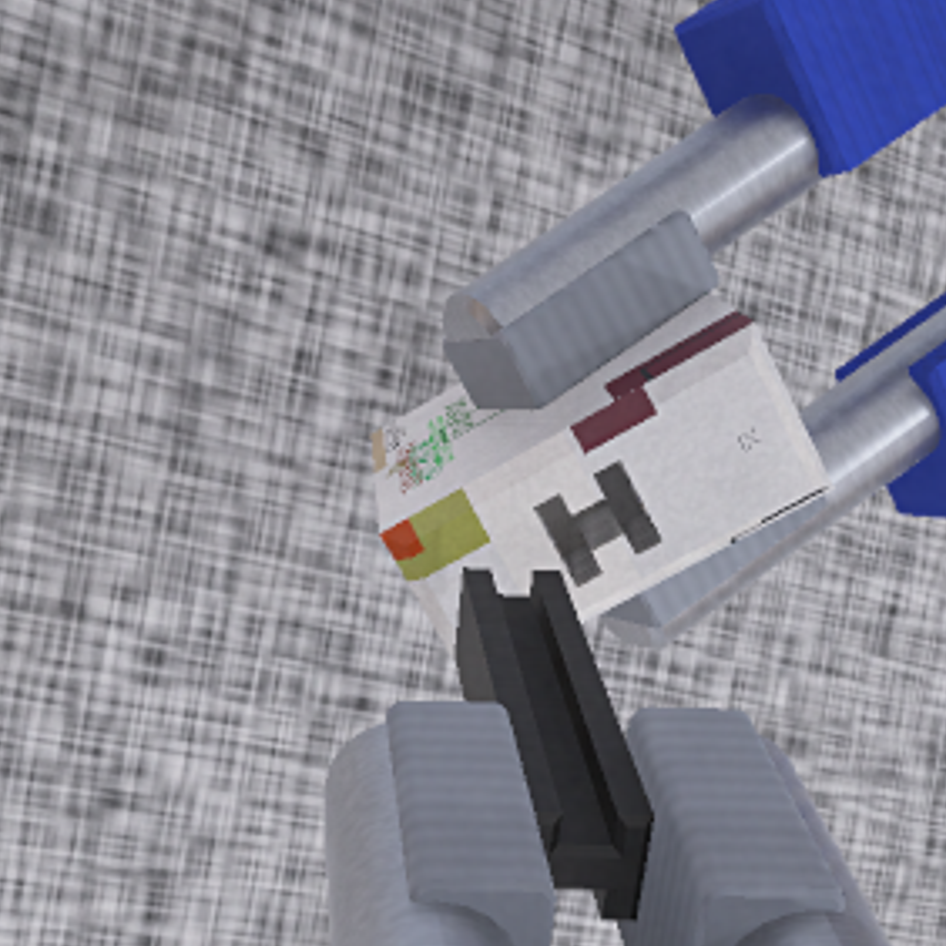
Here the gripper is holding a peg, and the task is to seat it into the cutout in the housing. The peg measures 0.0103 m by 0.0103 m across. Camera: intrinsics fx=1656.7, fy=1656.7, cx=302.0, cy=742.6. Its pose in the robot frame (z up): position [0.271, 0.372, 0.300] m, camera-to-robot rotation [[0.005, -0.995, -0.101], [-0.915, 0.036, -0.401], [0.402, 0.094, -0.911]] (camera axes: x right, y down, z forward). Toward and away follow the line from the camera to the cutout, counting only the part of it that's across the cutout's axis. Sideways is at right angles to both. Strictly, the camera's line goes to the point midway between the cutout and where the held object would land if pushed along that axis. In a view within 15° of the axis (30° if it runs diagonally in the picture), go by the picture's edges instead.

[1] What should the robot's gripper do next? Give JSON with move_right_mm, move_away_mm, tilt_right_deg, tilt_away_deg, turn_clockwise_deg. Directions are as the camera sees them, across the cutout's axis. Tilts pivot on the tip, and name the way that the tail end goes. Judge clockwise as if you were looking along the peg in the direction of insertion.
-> {"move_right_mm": 12.6, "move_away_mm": -1.6, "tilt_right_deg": 1, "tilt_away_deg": -7, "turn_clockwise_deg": -33}
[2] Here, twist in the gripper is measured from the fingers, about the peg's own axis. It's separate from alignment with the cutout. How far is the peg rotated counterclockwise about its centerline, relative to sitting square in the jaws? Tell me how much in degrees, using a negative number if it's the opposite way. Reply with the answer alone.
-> 0
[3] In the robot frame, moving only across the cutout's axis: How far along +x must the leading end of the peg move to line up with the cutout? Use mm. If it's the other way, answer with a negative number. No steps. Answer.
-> 6.3
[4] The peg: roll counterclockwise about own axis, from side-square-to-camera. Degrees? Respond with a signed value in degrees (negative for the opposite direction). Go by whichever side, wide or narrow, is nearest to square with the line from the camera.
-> -21
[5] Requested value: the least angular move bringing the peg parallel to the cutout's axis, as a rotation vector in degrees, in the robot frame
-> [-2, 6, -3]
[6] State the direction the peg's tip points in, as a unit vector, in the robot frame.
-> [0.40, -0.35, -0.85]
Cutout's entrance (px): (598, 524)
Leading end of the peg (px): (505, 610)
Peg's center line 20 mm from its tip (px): (531, 698)
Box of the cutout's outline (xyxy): [537, 463, 658, 584]
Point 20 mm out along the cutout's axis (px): (627, 578)
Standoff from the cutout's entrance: 10.4 mm
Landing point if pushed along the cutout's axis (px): (497, 581)
